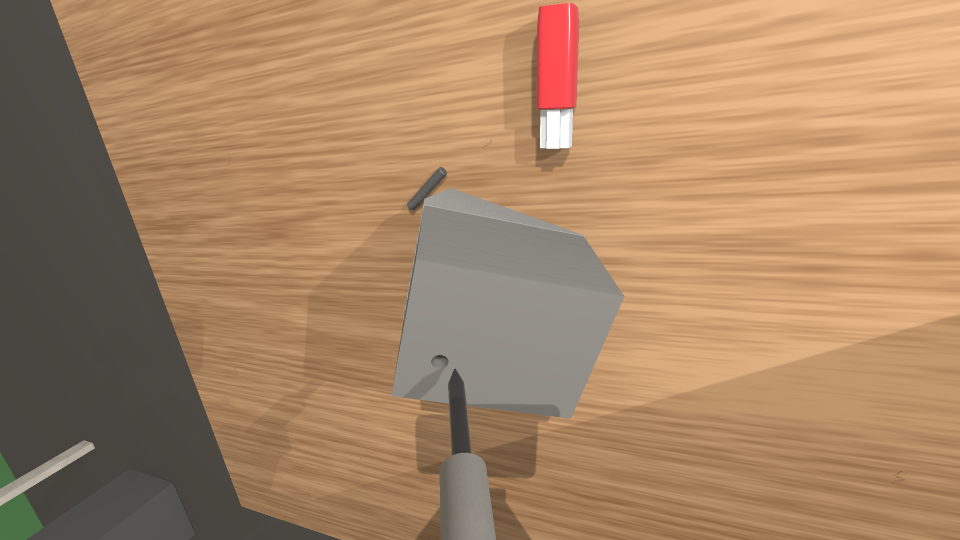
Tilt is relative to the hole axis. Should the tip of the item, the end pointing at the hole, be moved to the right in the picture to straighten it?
Yes
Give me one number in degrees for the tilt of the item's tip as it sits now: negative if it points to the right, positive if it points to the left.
+2°
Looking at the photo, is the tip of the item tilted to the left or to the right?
To the left.
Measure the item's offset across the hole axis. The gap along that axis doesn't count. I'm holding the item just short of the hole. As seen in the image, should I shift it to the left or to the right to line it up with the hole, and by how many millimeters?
To the left, 5 mm
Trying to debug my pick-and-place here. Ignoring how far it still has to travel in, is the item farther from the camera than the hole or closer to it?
Closer
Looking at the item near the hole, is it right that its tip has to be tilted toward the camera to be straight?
Yes
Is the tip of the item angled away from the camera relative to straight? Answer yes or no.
yes
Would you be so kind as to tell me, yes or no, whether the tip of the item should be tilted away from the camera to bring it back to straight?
No
